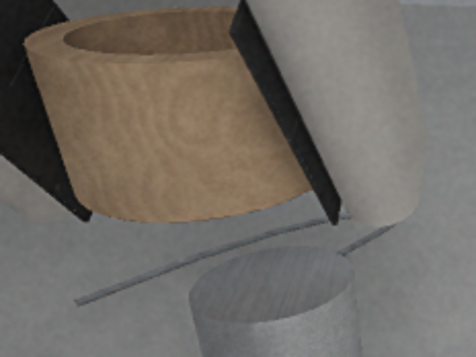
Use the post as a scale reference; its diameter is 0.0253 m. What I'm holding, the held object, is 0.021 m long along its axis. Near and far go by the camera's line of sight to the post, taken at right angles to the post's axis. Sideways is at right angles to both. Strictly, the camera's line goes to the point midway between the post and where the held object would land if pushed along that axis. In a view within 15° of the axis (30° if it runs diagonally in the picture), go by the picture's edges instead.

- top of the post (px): [274, 280]
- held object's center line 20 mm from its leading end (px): [189, 36]
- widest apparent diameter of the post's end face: 167 px
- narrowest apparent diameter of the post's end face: 71 px
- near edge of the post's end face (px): [283, 318]
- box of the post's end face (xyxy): [189, 246, 353, 323]
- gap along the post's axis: 19.9 mm
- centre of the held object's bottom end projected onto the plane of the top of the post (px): [239, 279]

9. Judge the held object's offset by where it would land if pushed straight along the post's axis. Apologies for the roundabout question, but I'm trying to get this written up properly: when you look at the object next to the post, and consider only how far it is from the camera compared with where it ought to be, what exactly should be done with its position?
Move it closer to the camera

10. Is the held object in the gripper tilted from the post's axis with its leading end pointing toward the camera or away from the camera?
away

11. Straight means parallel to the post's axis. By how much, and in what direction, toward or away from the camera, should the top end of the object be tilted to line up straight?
4° away from the camera
